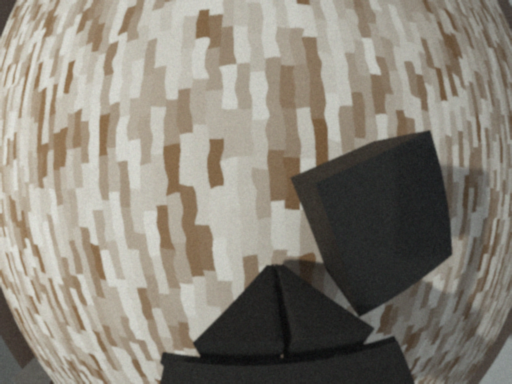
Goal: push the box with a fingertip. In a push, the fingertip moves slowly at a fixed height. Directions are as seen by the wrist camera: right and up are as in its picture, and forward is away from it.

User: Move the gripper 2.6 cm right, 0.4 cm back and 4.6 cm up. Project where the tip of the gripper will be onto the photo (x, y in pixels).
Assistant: [325, 187]

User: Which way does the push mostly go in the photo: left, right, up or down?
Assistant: up

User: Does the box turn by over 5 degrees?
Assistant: Yes
